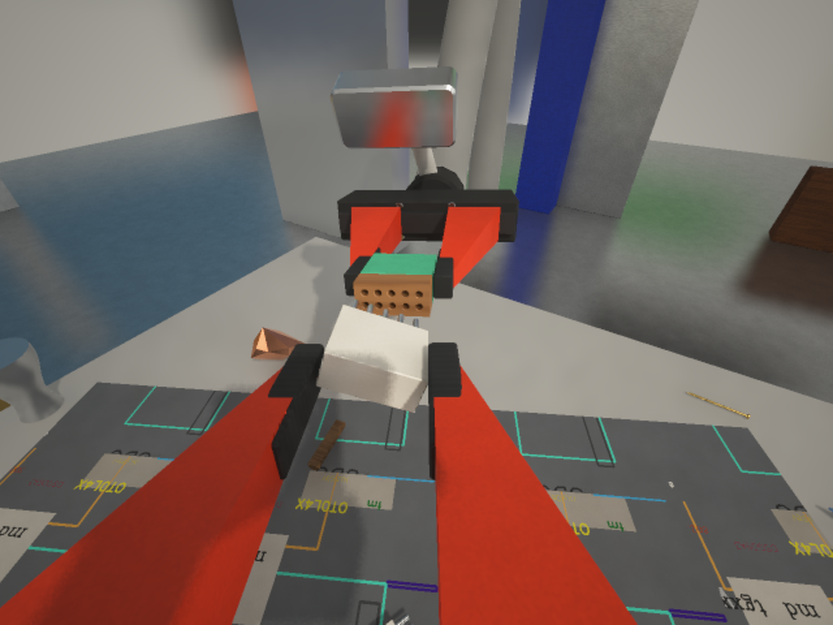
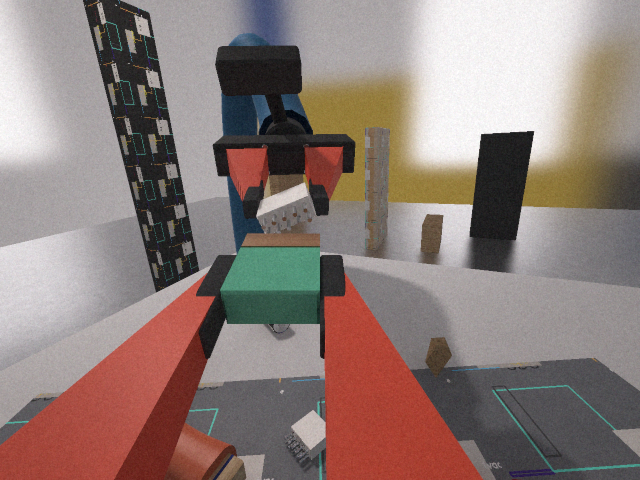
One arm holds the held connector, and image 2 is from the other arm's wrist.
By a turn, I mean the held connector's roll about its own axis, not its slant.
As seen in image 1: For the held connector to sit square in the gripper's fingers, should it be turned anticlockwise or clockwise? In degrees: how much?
21° anticlockwise

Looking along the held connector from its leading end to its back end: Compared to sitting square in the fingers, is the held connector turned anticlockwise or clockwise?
Anticlockwise
